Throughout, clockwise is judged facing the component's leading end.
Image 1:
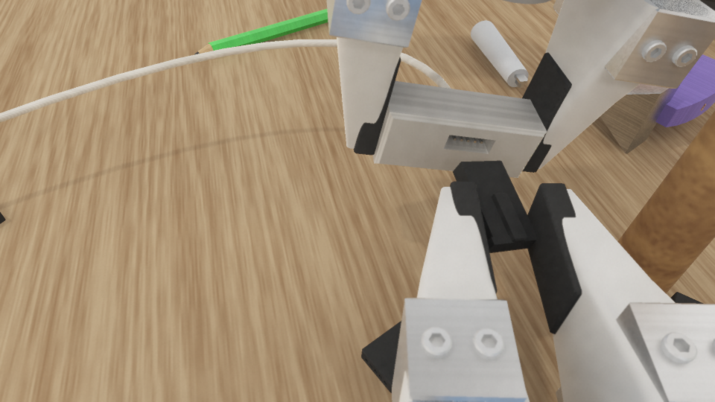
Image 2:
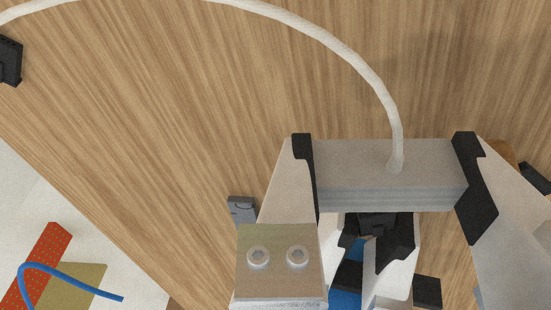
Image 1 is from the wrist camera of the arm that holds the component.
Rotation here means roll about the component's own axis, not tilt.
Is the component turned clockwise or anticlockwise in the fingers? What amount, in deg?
anticlockwise, 19.0°

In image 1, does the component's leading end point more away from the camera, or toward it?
away

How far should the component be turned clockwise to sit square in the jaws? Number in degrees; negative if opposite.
19.0
